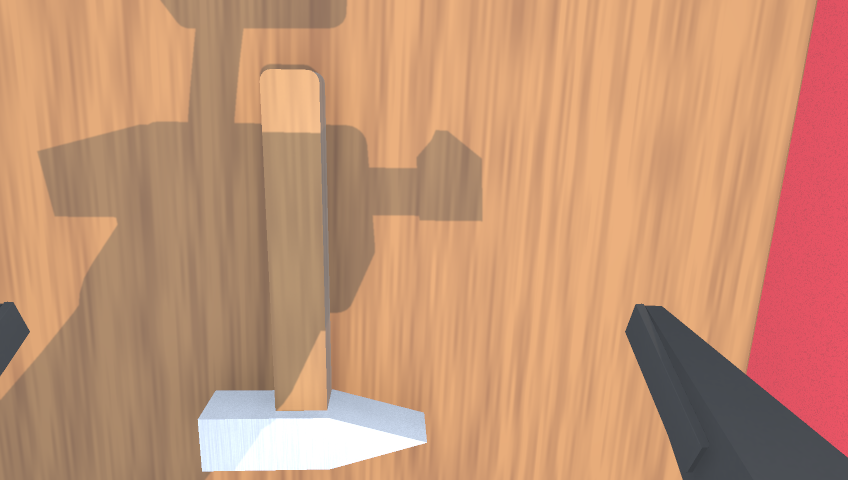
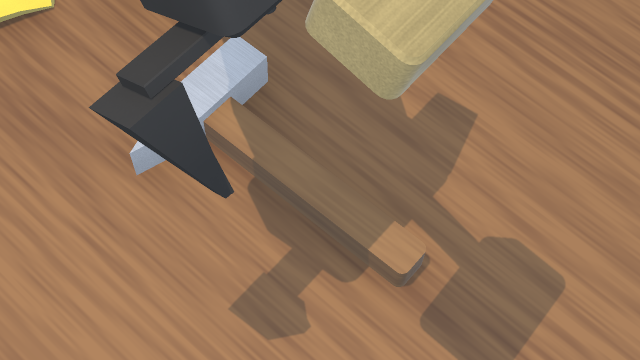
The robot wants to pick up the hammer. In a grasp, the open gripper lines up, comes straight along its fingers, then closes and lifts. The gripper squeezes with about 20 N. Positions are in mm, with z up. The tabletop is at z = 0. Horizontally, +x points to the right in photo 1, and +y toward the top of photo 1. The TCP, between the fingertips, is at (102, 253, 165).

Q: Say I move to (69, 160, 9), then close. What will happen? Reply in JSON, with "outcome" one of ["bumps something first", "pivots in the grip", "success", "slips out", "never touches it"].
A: {"outcome": "success"}

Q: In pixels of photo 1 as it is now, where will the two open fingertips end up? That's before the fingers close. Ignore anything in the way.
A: (192, 384) and (416, 383)

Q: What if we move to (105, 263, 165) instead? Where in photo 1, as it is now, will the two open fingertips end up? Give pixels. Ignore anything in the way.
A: (32, 258) and (651, 262)

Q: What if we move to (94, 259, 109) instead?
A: (122, 216) and (519, 221)
